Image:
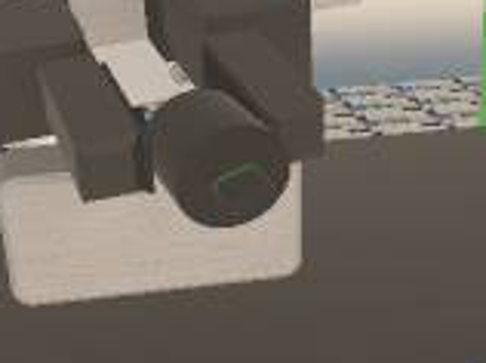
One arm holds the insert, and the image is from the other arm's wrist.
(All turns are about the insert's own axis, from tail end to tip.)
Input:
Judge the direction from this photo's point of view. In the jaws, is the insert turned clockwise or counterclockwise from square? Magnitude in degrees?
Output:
Counterclockwise, 11.5 deg
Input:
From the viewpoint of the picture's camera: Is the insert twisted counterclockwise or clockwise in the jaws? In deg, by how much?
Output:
Counterclockwise, 11.5 deg
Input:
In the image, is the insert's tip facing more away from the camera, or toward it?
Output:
Toward
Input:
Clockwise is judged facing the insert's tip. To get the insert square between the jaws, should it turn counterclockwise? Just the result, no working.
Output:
No
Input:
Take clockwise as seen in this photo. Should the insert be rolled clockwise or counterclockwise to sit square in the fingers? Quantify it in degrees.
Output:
Clockwise, 11.5 deg
